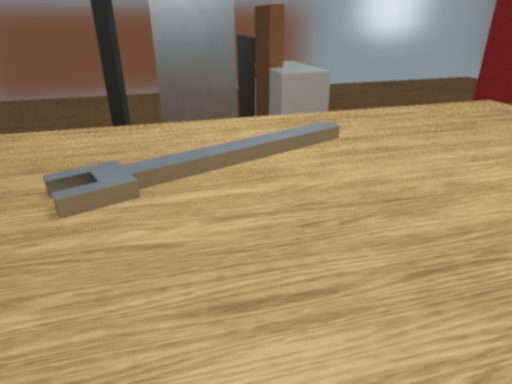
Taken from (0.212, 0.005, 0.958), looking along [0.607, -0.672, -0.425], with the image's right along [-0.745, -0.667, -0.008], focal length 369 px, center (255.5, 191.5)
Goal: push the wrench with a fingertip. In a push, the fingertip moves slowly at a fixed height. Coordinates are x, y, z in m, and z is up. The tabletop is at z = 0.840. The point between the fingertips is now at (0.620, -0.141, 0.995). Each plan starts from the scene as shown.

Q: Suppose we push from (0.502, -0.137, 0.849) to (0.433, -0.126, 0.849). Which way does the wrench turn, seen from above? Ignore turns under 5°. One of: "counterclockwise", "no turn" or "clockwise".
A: counterclockwise

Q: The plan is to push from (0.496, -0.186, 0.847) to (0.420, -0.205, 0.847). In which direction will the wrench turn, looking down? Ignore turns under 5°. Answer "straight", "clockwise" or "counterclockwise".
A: straight
